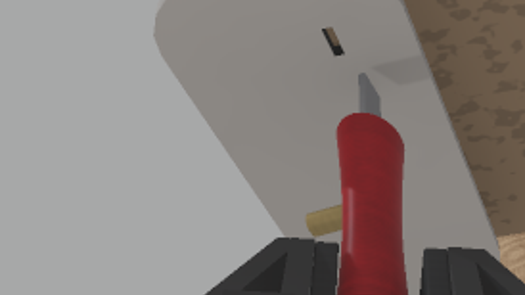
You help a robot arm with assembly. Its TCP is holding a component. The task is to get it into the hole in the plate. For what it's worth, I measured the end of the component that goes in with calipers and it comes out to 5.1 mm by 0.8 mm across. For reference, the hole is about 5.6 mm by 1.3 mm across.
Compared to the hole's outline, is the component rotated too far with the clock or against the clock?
against
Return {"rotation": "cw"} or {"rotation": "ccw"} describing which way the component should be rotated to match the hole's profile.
{"rotation": "cw"}
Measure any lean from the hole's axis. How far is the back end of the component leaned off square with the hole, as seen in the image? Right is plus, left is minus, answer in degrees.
-2°
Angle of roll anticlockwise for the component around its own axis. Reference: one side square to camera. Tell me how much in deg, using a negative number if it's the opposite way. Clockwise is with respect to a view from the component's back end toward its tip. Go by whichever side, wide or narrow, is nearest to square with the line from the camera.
22
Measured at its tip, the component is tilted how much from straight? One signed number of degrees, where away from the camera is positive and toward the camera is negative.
+8°
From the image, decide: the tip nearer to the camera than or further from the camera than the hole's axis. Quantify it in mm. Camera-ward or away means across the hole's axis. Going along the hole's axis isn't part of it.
further, 8 mm
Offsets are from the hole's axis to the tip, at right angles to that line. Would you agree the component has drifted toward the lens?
No
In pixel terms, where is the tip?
(369, 85)
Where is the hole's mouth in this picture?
(333, 41)
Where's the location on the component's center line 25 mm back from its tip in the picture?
(373, 257)
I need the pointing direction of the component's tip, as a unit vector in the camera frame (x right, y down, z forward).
[-0.02, -0.63, 0.78]
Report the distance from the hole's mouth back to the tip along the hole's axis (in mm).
1 mm
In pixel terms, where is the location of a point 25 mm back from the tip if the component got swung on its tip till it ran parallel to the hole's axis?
(381, 274)
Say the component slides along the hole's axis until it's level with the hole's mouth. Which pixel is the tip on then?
(369, 79)
